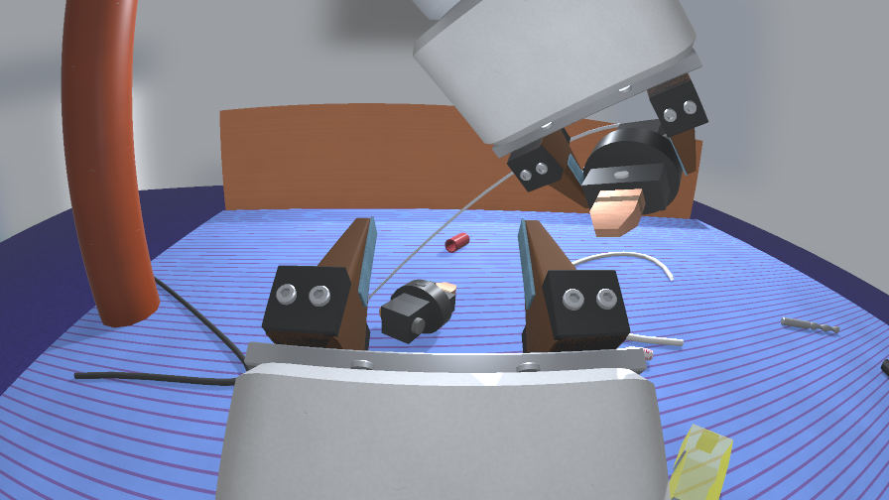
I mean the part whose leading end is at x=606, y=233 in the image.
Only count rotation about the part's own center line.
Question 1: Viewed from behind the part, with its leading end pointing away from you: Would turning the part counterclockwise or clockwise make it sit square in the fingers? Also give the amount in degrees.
Clockwise, 11 deg

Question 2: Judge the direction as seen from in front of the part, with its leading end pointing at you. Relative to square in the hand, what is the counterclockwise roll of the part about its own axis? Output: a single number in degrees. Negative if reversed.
-11

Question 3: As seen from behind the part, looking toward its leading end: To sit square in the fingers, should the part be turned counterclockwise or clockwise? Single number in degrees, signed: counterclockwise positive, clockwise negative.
-11

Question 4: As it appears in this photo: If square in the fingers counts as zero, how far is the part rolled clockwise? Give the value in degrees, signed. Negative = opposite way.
11
